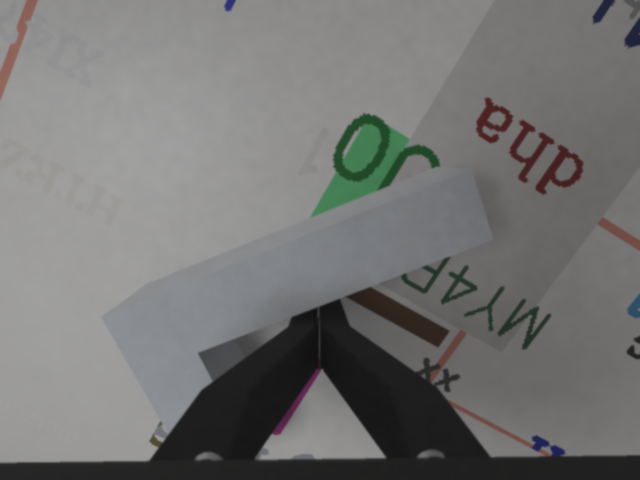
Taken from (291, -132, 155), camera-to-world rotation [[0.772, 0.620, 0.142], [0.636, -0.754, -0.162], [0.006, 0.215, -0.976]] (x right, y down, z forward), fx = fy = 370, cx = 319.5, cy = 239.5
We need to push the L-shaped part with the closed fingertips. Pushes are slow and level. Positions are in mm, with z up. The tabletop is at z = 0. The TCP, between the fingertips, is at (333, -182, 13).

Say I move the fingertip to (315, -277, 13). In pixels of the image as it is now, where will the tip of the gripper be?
(152, 448)

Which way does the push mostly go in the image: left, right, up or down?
left

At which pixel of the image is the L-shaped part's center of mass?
(271, 302)

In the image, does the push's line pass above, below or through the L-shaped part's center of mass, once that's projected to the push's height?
Below it

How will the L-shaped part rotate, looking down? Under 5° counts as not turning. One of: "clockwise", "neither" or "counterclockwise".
clockwise
